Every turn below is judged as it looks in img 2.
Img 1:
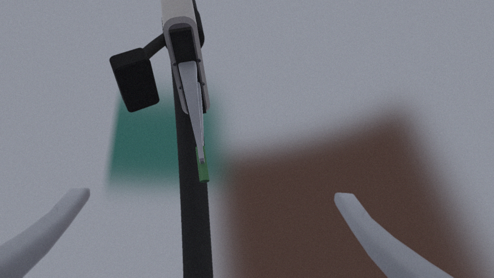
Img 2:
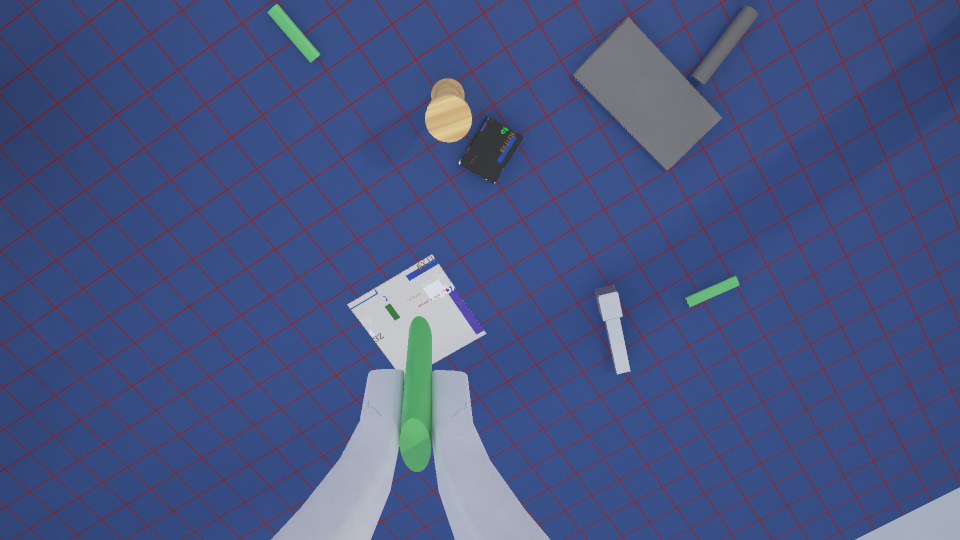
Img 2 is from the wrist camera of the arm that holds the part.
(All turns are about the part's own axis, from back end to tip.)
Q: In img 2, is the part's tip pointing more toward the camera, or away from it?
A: away

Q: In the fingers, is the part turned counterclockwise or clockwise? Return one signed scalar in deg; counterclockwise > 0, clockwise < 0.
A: +6.4

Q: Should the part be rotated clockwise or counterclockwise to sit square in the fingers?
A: clockwise
